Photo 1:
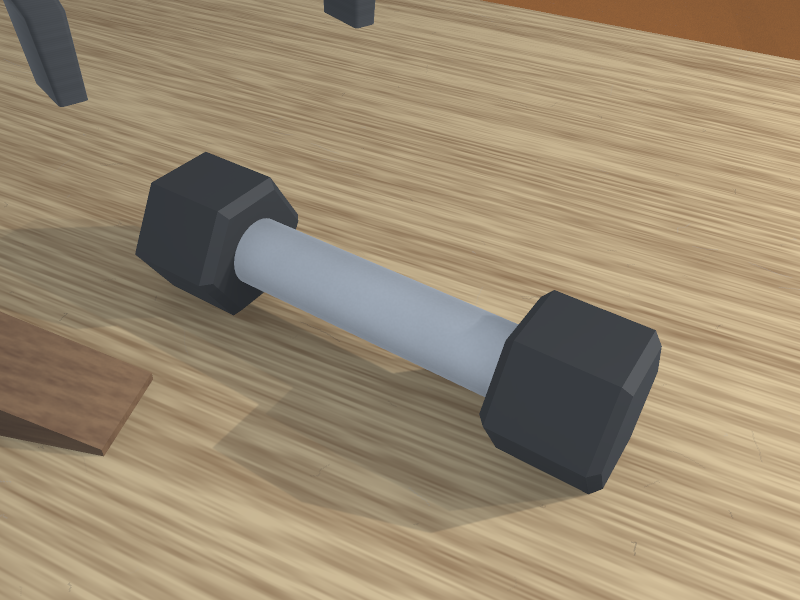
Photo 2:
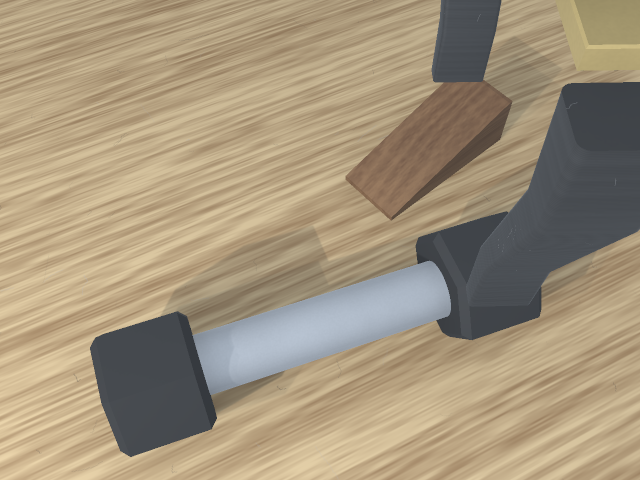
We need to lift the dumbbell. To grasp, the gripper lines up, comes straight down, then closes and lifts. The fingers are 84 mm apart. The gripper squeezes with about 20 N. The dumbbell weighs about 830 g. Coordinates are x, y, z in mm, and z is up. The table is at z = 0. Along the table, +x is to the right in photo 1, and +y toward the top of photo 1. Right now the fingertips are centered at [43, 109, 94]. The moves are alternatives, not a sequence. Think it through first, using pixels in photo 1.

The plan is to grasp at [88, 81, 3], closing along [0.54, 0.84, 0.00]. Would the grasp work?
Open fingertips: [294, 428] and [435, 284]
Their height above the table: 3 mm
Way in: clear.
The fingers overlap it by 32 mm from their tips.
Width at the pads: 23 mm
Once gripped, the pads press on it head-on.
Weight: about 830 g
Center of mass: [376, 304], 1 mm horizontally from the middle of where it's gripped
The pads can hold that.
Answer: Yes.

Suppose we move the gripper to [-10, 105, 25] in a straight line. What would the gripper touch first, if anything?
Path of the gripper's tip: [219, 50] to [86, 247]
Height above the table: 94 mm to 25 mm
After 64 mm, a finger hits the dumbbell at [248, 169].
Answer: The dumbbell

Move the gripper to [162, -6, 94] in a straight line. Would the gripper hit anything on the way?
Path of the gripper's tip: [219, 50] to [779, 327]
Height above the table: 94 mm to 94 mm
Nothing is in the way.
Answer: No
